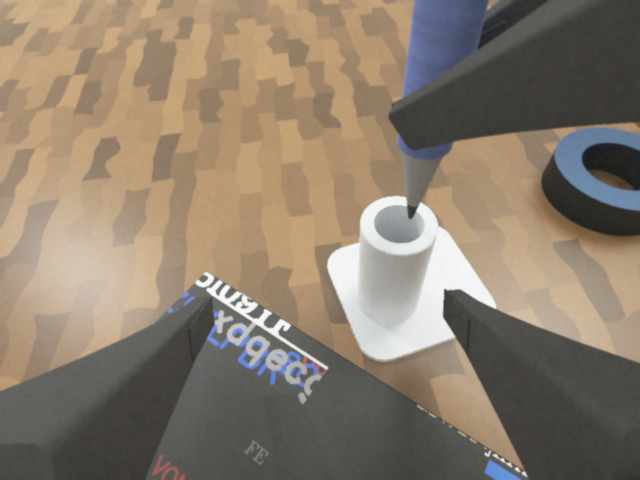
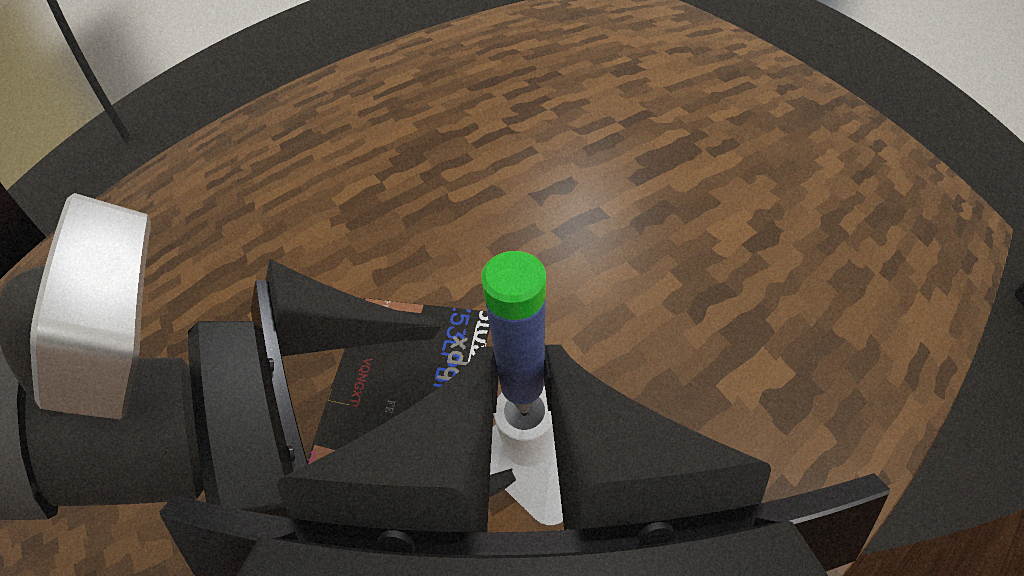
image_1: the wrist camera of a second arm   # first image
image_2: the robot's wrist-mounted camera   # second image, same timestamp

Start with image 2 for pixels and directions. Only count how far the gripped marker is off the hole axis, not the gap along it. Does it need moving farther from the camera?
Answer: Yes.
